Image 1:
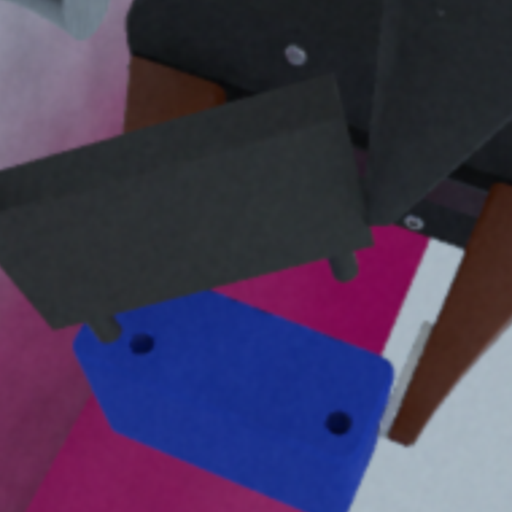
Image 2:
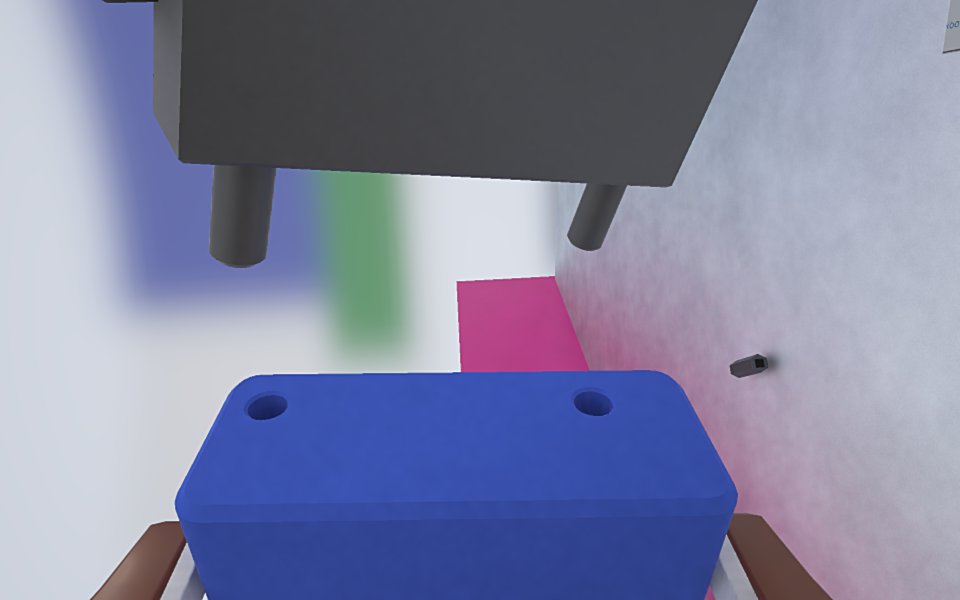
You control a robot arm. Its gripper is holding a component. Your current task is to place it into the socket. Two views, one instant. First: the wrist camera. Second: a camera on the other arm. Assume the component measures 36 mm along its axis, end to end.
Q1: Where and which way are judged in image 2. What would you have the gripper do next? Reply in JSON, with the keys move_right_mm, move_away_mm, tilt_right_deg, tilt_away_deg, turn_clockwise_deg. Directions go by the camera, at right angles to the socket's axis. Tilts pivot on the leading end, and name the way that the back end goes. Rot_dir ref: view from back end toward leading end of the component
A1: {"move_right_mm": -2.0, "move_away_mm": 2.9, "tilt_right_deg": -15, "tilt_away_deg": 1, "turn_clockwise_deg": 32}
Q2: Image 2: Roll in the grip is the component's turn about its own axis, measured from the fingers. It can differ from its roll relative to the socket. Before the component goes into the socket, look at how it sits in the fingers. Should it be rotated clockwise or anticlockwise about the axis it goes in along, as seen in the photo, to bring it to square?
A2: It should be rotated clockwise.
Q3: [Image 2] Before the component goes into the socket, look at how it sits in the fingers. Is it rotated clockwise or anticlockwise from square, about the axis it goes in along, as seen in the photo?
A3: It's rotated anticlockwise from square.
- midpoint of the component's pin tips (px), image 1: (226, 305)
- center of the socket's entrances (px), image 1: (237, 381)
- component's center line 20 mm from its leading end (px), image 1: (187, 226)
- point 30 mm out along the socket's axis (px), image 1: (228, 301)
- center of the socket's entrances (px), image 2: (430, 403)
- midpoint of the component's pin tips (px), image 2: (444, 250)
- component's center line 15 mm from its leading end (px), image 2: (484, 107)
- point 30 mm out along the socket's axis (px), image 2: (422, 175)
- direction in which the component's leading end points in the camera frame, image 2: [-0.26, 0.84, 0.48]
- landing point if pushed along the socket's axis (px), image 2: (447, 417)
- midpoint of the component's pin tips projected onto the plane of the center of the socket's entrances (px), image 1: (234, 365)
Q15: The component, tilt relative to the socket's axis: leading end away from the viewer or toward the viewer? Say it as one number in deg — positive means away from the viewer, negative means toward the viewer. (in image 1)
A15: -8.1
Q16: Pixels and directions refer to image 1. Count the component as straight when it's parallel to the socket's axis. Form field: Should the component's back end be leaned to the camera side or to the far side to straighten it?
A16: The back end should be leaned 8.1° to the camera side.
